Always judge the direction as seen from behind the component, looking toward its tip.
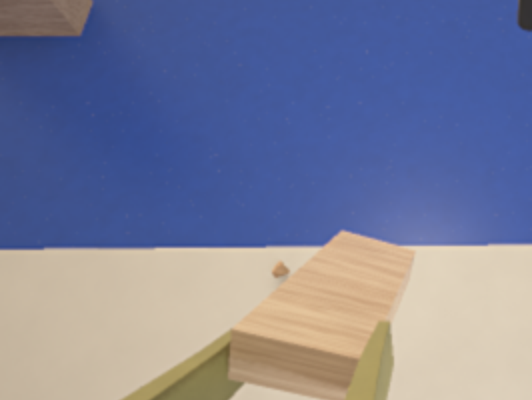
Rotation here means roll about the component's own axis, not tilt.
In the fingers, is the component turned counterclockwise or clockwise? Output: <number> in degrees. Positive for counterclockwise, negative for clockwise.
-16
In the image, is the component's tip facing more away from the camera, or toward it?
Away
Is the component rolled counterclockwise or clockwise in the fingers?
Clockwise
